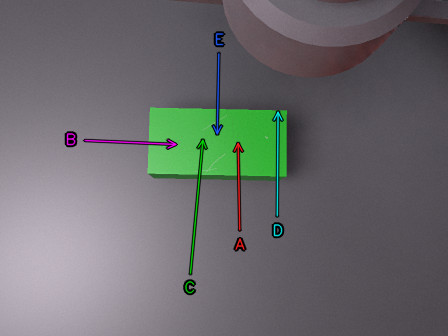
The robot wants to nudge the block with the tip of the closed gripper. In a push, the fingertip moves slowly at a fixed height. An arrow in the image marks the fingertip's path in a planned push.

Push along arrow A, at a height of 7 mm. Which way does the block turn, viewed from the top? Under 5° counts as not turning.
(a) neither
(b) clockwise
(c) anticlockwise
c
